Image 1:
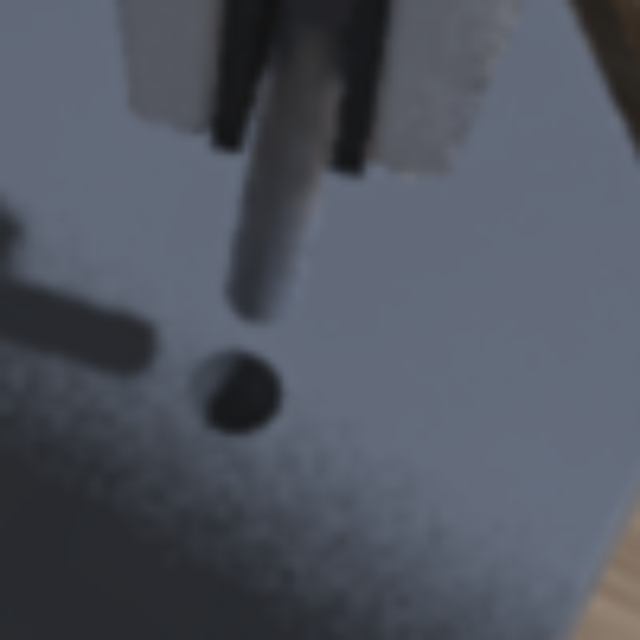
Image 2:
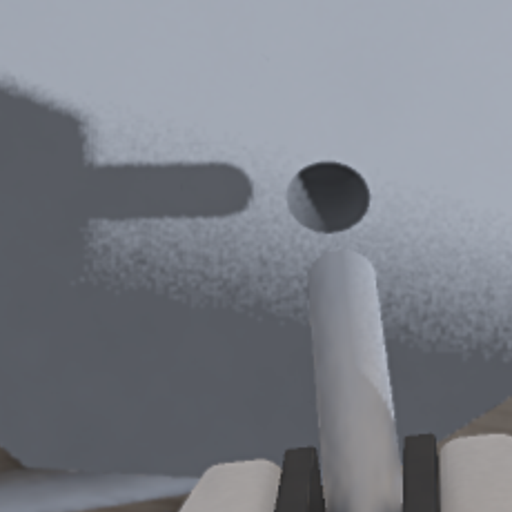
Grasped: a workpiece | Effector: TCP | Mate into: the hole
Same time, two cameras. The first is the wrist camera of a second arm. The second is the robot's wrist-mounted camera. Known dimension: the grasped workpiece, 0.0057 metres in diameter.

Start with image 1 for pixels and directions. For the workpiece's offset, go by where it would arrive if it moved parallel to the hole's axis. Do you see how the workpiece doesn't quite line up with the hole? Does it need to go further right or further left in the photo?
It needs to go further left.
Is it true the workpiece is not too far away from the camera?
No
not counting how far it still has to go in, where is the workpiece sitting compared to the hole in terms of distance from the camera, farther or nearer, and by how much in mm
farther, 0.8 mm
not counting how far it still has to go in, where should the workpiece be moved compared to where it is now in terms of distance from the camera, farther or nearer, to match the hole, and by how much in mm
nearer, 0.8 mm
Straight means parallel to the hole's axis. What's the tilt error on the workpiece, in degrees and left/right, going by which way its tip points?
3° left
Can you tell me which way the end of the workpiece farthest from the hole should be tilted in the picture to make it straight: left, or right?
Left
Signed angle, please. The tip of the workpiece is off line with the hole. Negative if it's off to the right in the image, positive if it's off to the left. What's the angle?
3°
